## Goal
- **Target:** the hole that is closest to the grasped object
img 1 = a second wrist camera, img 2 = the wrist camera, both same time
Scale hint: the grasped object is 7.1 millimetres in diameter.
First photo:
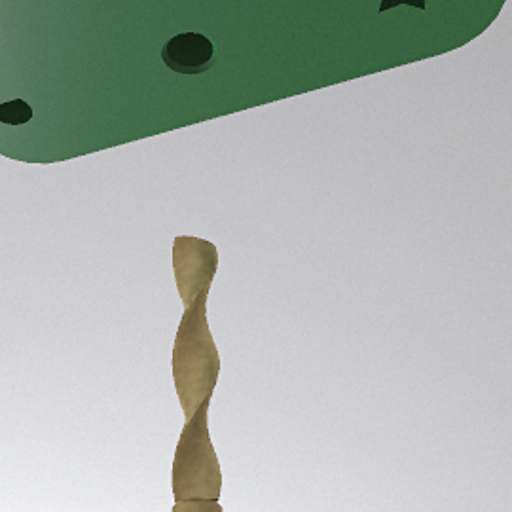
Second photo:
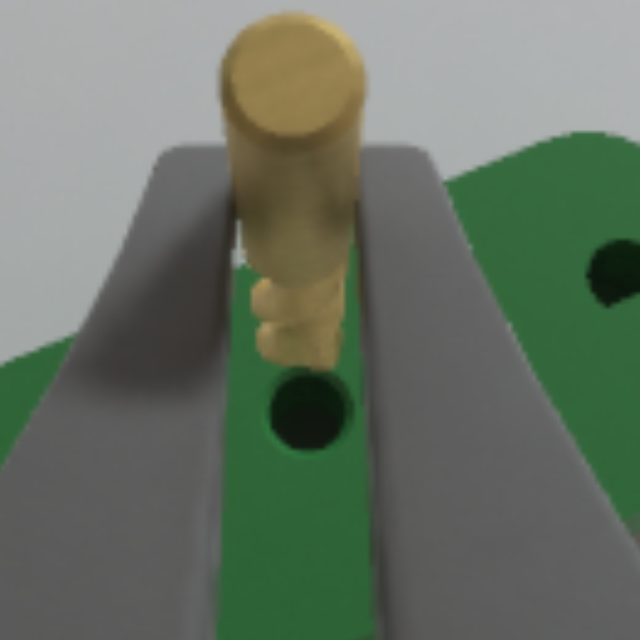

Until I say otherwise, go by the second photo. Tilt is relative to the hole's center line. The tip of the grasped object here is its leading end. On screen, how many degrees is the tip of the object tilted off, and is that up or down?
2°, up
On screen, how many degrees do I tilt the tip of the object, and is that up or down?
2°, down
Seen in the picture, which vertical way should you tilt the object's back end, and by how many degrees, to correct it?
Up, 2°
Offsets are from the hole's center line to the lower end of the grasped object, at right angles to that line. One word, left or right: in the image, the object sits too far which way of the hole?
left
